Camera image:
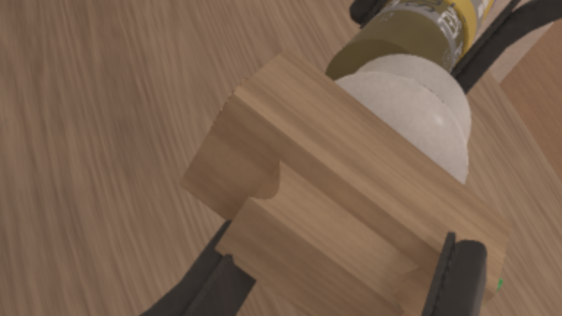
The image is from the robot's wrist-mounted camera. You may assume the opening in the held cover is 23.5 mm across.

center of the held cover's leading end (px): x=405, y=117
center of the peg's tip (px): x=375, y=92
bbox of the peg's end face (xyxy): [322, 39, 430, 143]
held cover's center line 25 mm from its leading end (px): x=369, y=173
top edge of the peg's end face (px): x=369, y=39
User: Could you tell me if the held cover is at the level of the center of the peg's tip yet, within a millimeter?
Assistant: yes
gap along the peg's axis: 0.5 mm
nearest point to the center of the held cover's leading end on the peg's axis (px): x=375, y=93
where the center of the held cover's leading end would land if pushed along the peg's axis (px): x=405, y=116
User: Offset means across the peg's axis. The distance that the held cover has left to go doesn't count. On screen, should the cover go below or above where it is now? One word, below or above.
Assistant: above
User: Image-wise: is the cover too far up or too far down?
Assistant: Too far down
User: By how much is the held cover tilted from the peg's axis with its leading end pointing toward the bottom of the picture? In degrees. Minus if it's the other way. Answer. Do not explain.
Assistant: -1
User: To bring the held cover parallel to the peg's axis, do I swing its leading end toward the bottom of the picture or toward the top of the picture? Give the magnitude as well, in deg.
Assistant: 1° down
